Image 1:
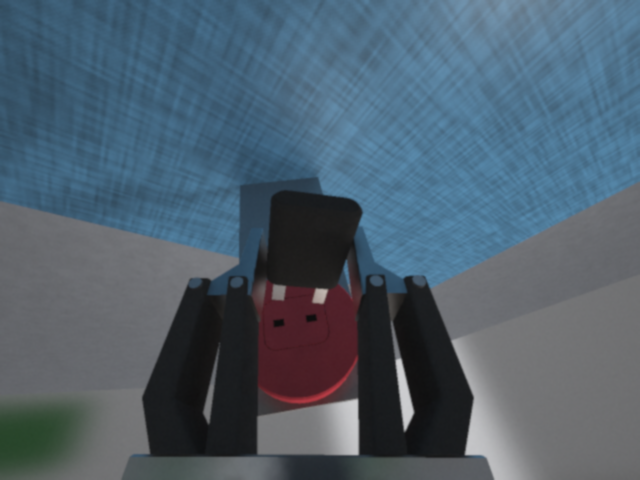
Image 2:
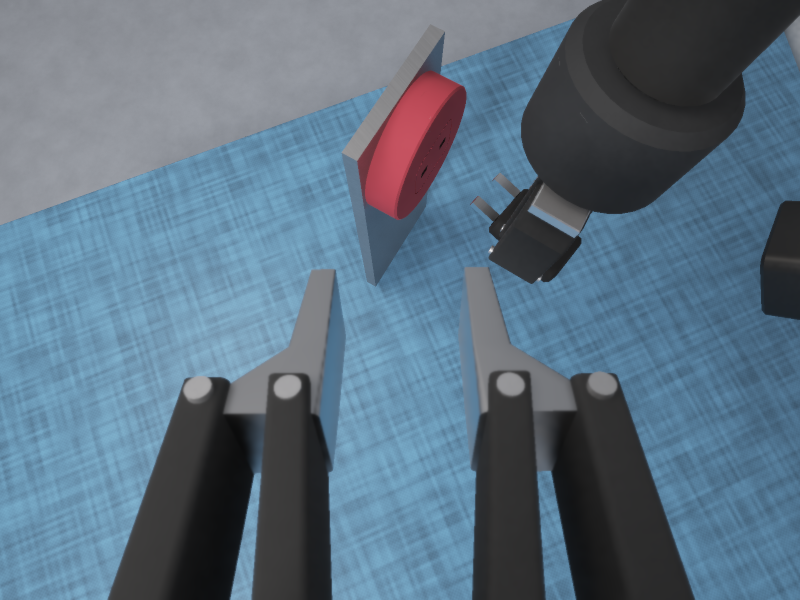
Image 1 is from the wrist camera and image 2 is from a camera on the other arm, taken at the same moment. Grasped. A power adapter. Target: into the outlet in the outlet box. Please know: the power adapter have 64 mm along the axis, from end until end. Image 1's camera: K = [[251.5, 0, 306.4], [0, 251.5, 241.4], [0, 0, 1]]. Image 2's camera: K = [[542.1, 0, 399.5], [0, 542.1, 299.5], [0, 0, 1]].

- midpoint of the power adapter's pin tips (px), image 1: (297, 299)
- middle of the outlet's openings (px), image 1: (295, 320)
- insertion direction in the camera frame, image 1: [0.01, 0.60, 0.80]
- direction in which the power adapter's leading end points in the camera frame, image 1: [-0.15, 0.75, 0.64]
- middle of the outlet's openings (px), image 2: (433, 157)
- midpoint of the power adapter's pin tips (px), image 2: (484, 188)
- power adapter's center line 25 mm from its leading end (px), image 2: (516, 217)
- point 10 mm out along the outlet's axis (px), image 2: (448, 164)
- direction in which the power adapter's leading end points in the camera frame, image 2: [-0.74, -0.68, -0.01]
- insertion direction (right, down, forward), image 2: [-0.86, -0.49, 0.13]
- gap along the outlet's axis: 36 mm
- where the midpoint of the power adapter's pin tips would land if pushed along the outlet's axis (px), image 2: (430, 160)
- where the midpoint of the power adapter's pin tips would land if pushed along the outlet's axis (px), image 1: (300, 321)

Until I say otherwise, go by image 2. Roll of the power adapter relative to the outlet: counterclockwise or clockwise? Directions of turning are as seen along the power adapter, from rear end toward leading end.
clockwise

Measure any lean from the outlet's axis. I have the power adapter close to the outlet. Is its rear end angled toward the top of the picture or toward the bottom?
Bottom

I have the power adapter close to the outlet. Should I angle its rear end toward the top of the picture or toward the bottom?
Top

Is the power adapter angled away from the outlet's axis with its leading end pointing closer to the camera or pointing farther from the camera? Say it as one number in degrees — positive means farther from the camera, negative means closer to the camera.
-5

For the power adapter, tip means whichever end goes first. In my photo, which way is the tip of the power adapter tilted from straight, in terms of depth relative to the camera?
Toward the camera

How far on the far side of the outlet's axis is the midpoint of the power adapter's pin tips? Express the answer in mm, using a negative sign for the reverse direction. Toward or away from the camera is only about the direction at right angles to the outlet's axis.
-3

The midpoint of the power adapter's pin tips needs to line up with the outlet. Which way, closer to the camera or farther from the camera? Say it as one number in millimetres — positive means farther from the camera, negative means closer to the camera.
+3
